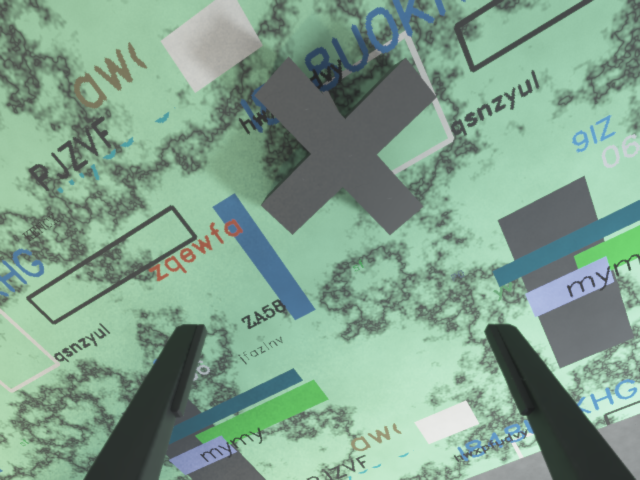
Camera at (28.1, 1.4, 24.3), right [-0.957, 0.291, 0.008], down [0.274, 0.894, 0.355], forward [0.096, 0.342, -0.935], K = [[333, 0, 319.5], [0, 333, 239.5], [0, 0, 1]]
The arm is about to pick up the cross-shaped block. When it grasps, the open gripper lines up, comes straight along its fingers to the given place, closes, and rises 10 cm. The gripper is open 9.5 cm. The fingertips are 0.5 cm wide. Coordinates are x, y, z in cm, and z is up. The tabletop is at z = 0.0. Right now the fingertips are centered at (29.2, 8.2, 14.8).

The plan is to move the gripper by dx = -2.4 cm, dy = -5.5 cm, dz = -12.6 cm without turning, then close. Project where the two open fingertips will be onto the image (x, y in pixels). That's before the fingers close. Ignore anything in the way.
(269, 127) and (419, 128)

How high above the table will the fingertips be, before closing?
2.1 cm

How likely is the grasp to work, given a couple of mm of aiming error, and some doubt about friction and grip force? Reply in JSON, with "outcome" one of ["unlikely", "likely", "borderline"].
{"outcome": "likely"}
